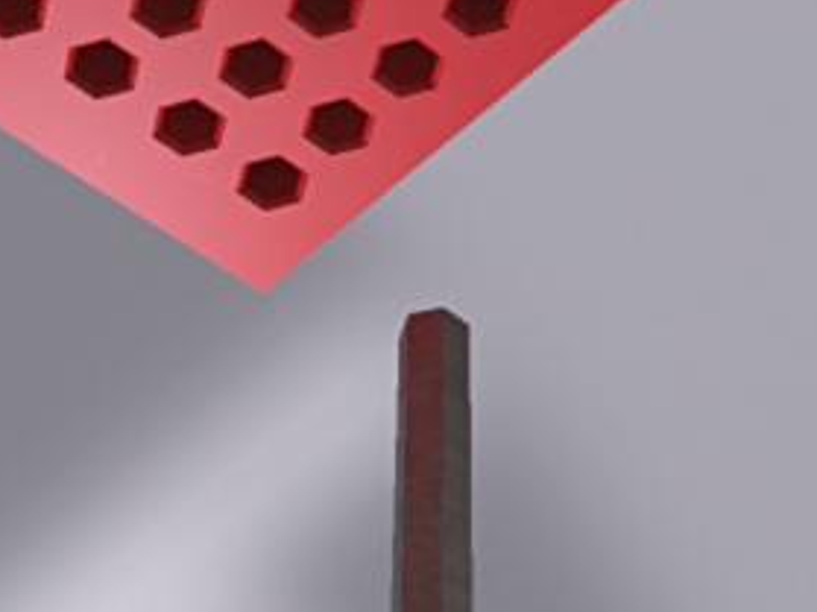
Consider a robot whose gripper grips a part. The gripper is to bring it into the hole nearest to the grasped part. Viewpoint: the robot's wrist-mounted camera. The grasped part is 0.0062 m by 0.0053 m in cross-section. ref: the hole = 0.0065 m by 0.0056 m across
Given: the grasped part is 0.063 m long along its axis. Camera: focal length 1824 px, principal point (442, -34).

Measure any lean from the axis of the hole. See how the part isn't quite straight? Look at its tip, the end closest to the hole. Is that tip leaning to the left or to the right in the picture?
Right
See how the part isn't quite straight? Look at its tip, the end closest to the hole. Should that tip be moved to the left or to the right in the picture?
Left
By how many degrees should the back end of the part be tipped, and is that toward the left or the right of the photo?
4°, toward the right.
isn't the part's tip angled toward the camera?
yes
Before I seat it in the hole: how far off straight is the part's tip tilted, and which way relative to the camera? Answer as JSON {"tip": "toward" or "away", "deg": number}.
{"tip": "toward", "deg": 3}
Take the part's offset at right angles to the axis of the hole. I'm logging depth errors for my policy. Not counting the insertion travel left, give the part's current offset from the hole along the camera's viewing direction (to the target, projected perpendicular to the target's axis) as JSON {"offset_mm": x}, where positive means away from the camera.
{"offset_mm": 0.9}
